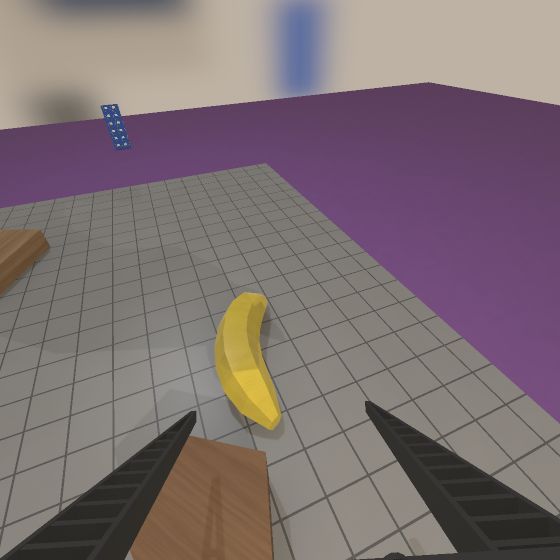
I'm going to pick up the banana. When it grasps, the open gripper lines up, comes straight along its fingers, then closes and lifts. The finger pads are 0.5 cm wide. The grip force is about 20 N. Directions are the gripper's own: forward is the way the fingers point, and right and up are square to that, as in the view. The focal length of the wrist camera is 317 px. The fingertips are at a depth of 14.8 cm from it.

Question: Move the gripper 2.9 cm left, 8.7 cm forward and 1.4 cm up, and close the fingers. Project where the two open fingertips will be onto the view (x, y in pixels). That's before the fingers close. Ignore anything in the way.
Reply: (185, 349) and (291, 343)

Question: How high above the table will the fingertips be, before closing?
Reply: 1.3 cm

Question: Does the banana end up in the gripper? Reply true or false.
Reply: true

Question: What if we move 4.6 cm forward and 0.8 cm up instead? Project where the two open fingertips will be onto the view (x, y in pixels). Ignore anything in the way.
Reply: (214, 371) and (343, 364)

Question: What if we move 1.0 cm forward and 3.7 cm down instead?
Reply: (204, 483) and (363, 474)

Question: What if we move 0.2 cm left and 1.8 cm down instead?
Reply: (193, 456) and (362, 446)
